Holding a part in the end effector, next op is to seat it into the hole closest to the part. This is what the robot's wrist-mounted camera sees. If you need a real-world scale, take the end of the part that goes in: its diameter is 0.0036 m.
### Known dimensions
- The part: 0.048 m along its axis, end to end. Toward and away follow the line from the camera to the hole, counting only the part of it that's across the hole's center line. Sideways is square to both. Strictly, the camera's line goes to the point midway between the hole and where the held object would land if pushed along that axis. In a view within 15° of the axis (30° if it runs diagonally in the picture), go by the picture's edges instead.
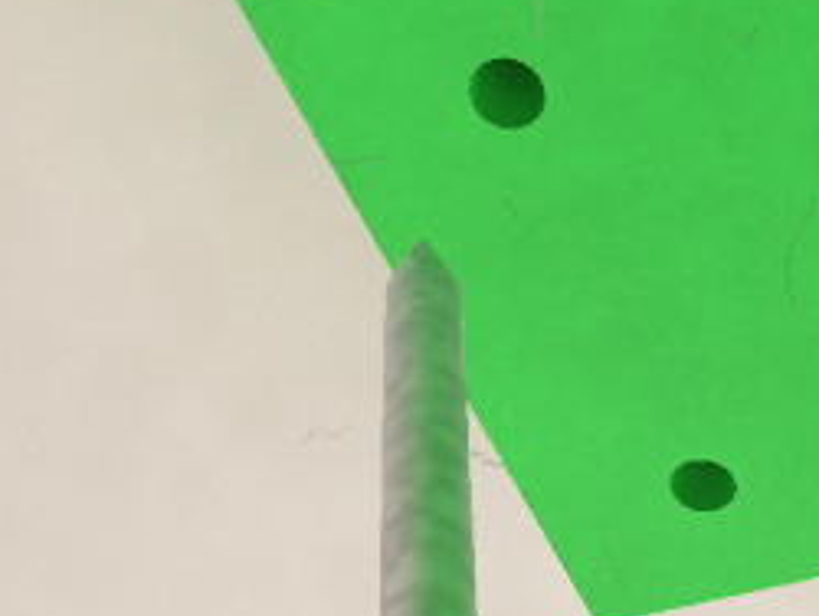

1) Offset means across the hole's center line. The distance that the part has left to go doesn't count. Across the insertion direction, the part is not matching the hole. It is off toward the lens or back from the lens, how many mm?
Back from the lens, 3.0 mm.
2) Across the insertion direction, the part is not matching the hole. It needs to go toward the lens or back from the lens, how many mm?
Toward the lens, 3.0 mm.
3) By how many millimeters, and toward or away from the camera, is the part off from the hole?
3.0 mm away from the camera.
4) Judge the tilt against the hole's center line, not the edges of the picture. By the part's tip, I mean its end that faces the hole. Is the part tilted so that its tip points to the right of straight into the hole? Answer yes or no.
no
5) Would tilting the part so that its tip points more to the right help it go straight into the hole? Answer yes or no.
yes
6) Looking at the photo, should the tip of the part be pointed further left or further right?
It should be pointed further right.
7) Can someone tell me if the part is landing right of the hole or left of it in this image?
It's landing left of it.
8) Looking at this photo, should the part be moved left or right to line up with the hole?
It should be moved right.
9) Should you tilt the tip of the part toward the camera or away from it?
toward
